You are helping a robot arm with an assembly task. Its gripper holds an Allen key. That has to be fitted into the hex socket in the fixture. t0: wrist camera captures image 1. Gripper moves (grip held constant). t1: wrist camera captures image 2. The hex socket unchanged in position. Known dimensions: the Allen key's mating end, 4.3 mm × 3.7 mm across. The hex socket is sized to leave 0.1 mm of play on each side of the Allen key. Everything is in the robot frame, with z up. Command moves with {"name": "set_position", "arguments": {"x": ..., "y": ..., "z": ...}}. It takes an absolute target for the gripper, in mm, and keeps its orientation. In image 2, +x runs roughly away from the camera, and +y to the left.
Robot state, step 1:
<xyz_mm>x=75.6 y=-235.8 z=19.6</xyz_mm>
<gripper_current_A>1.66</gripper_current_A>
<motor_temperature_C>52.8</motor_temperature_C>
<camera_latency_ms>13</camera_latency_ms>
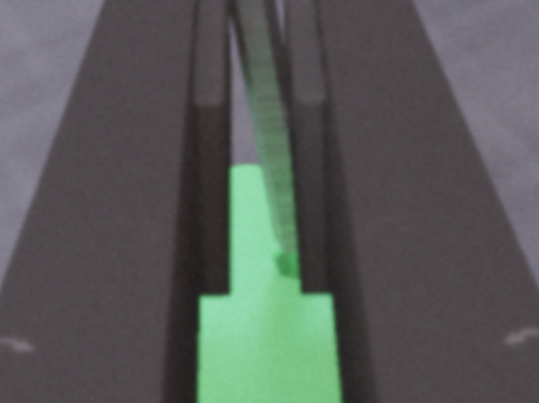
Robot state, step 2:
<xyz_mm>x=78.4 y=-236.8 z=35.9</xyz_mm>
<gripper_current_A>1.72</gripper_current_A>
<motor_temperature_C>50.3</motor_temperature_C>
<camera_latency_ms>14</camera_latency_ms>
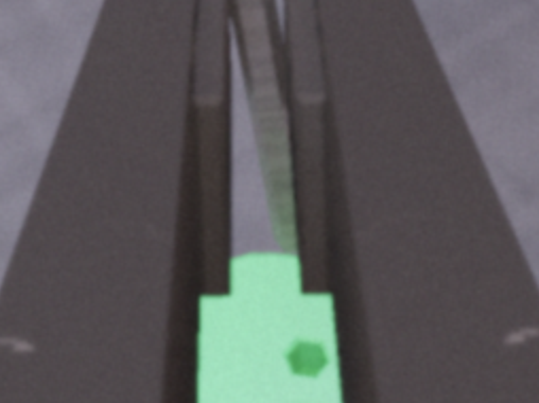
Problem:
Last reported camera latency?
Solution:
14 ms
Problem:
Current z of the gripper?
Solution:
35.9
